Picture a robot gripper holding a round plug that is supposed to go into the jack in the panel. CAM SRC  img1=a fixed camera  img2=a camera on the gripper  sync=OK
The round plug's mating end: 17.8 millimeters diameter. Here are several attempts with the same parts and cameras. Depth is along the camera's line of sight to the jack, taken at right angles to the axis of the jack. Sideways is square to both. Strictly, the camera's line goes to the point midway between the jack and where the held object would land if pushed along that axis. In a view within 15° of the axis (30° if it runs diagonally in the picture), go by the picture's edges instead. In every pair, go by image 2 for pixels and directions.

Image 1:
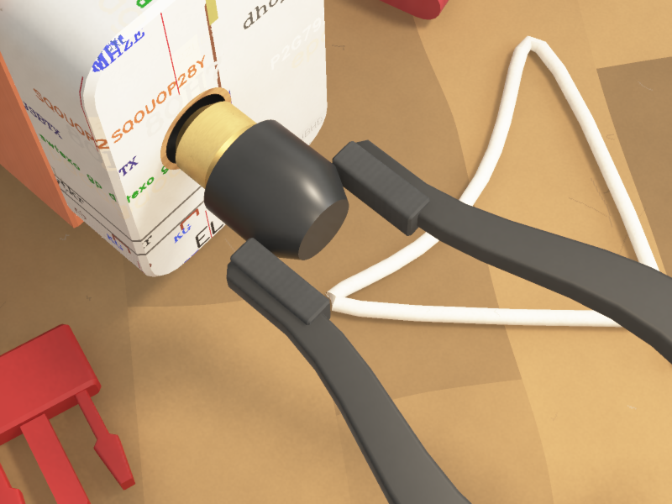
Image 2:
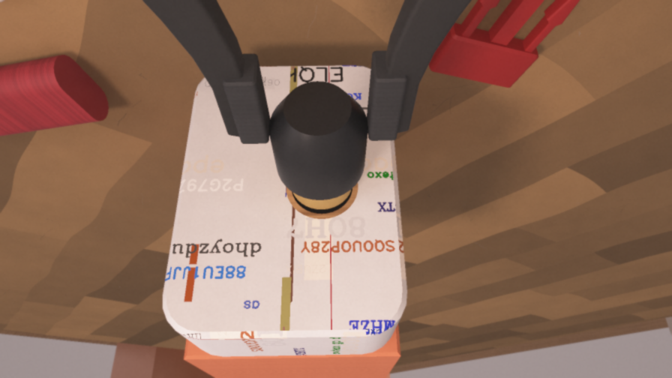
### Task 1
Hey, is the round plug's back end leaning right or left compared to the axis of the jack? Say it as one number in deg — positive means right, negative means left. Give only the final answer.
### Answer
0
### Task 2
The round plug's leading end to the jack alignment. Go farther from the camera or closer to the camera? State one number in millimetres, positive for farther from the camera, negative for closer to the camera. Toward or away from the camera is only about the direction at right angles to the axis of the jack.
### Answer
0.0

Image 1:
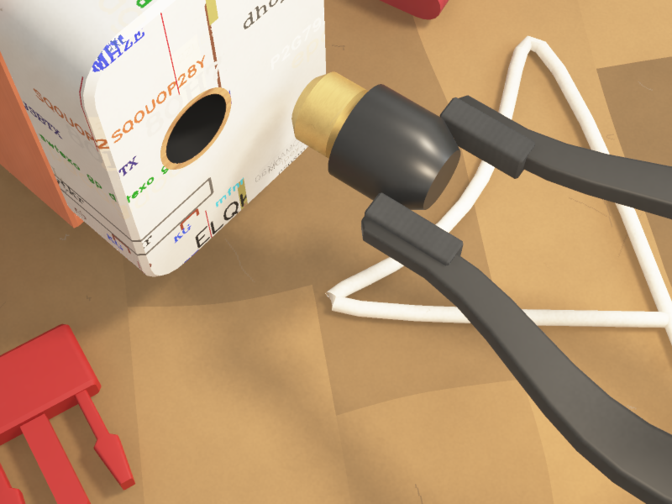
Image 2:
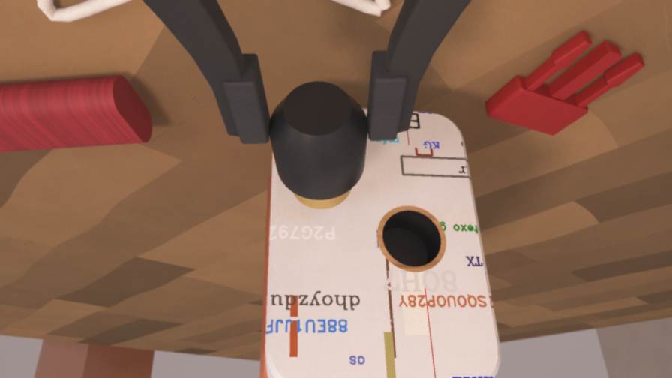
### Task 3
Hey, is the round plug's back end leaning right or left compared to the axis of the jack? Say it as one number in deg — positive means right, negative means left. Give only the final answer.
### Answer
-7
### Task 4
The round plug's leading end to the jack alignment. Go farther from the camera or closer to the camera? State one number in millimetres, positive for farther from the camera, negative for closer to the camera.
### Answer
-0.3

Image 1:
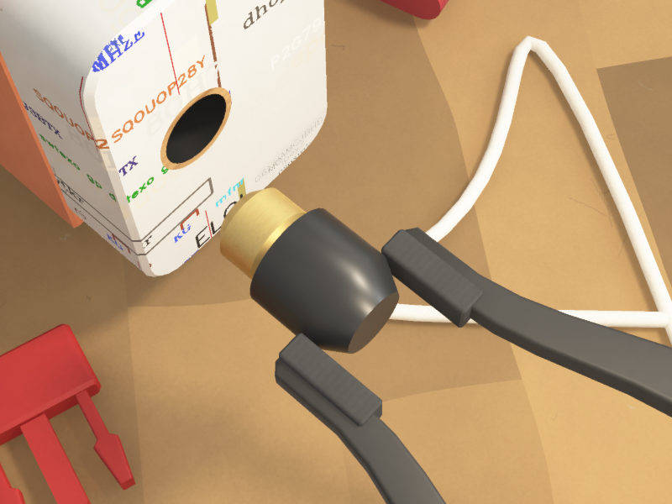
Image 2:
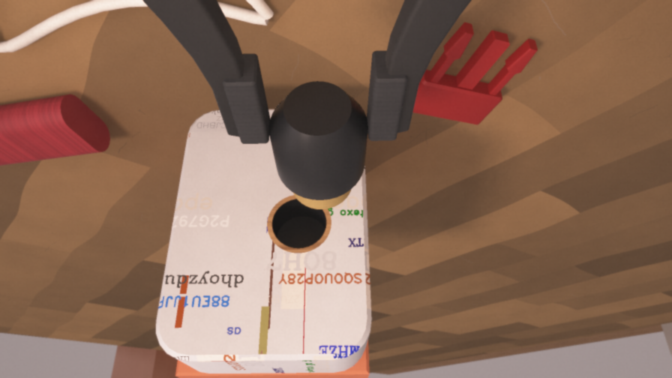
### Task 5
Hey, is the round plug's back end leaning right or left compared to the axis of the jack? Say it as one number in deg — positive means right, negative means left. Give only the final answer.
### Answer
0
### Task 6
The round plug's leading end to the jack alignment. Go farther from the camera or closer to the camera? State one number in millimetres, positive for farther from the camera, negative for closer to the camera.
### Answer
-1.3

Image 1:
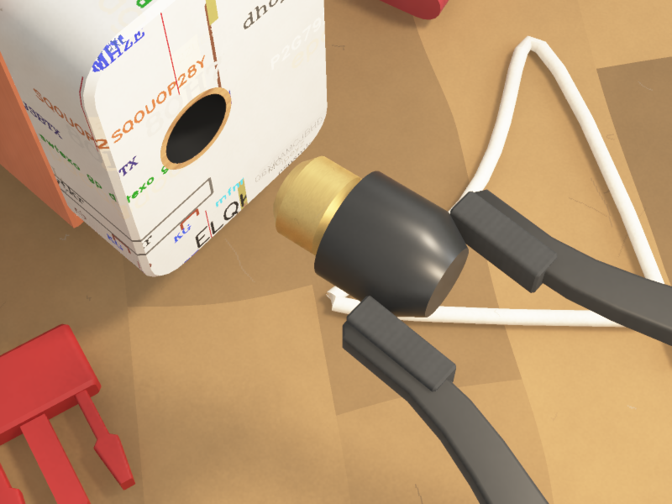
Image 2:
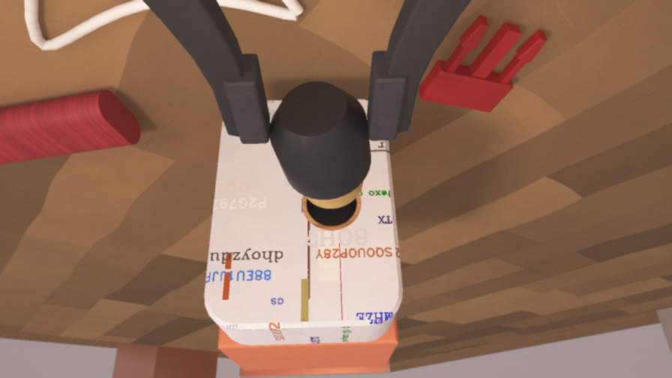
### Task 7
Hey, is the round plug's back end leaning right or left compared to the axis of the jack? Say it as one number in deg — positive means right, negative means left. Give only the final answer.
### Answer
-7
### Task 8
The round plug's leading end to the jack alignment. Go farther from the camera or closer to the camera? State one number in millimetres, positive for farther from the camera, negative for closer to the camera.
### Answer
8.8

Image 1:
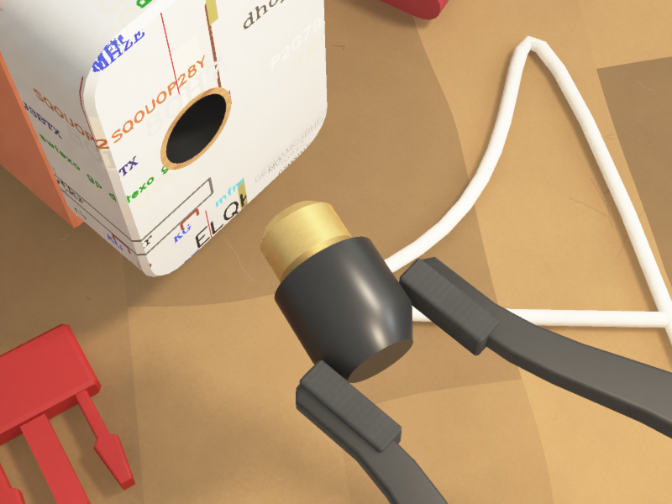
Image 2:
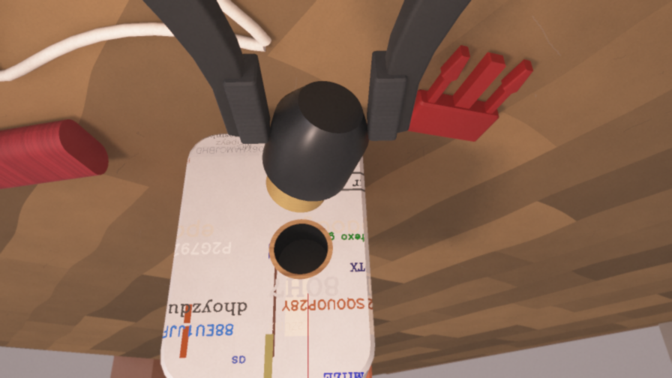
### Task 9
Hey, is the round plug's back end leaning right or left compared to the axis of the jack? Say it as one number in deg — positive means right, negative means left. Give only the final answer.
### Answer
18
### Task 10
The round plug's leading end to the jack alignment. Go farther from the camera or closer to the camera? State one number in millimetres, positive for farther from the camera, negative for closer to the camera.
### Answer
-7.2
